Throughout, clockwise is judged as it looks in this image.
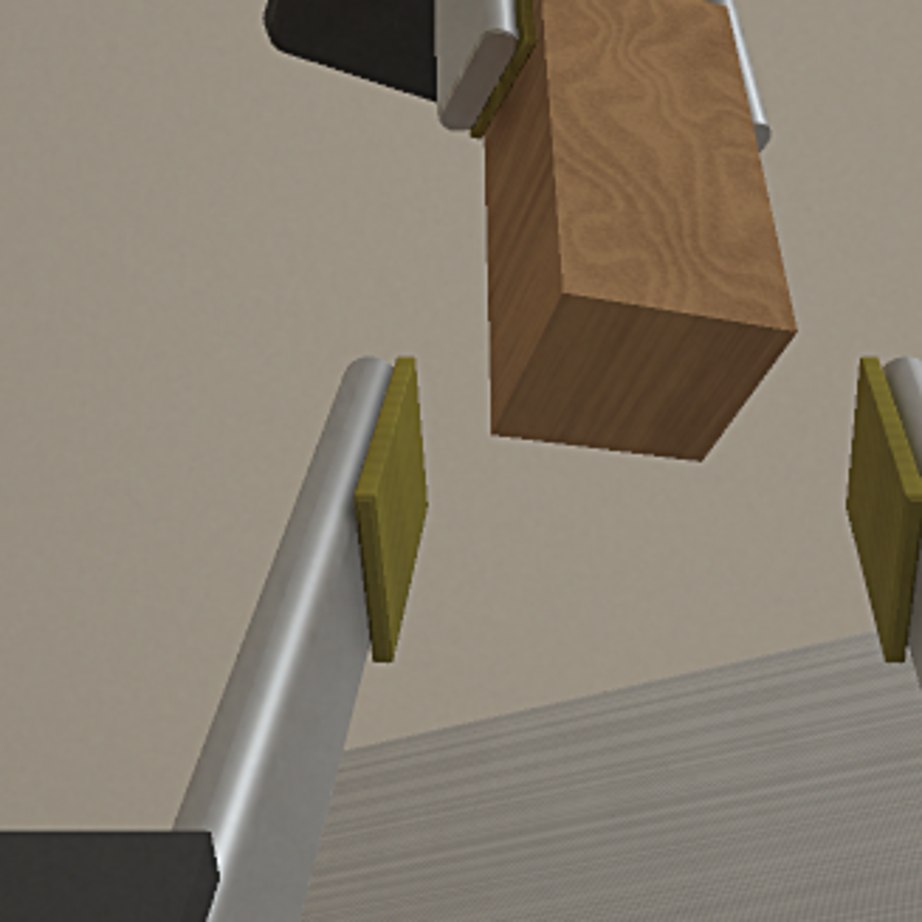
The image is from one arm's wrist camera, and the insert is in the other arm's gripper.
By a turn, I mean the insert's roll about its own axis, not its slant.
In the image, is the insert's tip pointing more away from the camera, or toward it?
toward
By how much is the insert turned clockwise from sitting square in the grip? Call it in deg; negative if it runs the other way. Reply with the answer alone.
-8
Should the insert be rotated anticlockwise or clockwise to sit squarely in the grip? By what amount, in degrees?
clockwise, 8 deg
